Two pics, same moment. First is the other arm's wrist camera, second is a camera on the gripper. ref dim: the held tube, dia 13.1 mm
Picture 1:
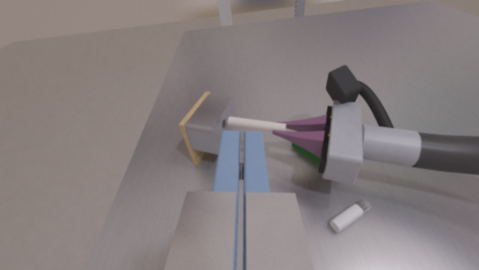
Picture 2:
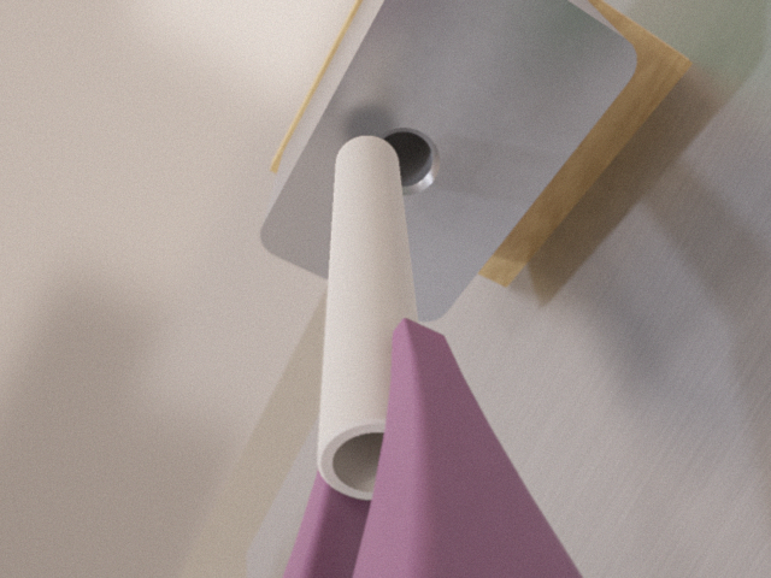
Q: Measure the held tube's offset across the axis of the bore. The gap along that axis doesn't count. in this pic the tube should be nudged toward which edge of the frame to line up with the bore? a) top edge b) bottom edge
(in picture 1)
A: b
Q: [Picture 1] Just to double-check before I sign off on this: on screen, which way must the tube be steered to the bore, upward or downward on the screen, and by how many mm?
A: Downward, 5.9 mm
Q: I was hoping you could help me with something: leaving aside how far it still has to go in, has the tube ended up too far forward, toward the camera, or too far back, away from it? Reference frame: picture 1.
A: forward
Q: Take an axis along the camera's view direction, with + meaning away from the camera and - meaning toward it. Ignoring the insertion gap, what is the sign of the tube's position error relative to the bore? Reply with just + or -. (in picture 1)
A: -
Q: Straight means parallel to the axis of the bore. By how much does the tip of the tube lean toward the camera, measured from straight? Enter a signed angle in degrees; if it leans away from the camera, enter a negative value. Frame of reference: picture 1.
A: 2°
